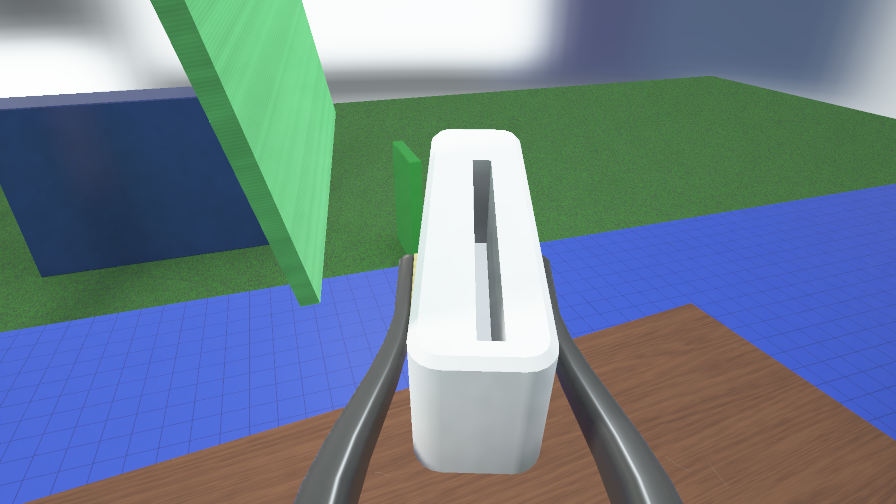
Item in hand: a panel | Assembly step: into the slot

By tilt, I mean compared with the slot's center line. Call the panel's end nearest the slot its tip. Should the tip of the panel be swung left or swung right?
It should be swung left.
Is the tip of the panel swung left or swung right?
It's swung right.
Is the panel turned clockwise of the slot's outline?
No.
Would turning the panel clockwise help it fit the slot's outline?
Yes.
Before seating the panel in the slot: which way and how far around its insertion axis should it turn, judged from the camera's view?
clockwise 8°
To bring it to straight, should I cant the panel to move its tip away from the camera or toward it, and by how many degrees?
Tip toward the camera, 6°
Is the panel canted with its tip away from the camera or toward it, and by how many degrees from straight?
Tip away from the camera, 6°
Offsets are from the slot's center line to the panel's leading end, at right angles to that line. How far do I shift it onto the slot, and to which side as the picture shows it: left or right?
30.4 mm to the right
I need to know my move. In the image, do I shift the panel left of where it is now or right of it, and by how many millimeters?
Right of it, 30.4 mm
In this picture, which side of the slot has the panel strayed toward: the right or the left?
It has strayed toward the left.
